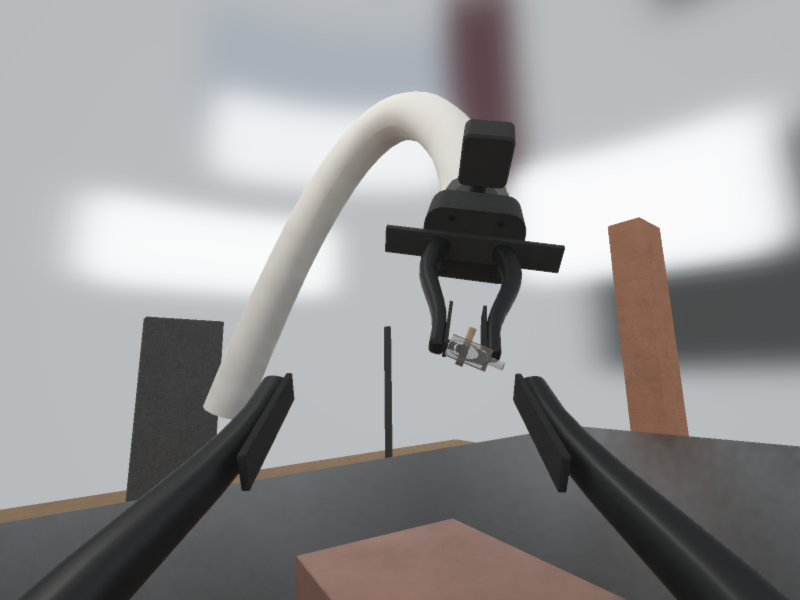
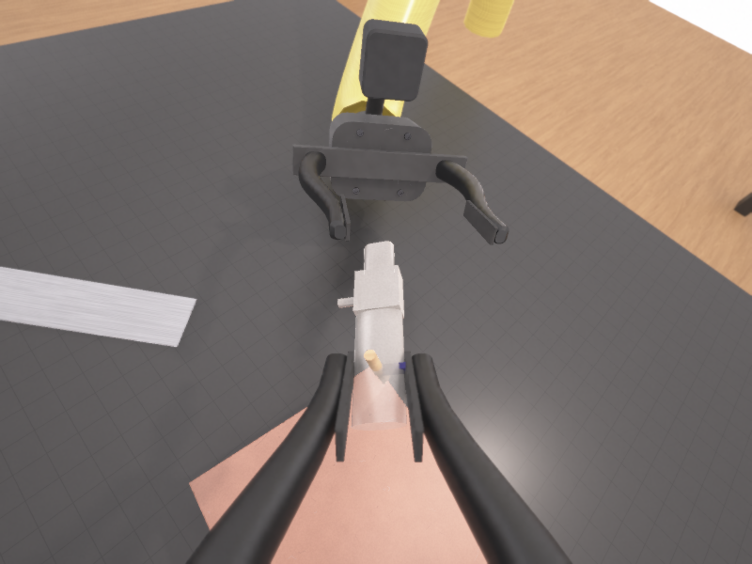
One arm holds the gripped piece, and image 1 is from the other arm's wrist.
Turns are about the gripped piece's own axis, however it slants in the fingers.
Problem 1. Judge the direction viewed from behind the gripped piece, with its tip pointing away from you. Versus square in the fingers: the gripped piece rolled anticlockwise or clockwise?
anticlockwise

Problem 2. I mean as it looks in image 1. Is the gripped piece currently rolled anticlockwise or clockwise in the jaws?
clockwise
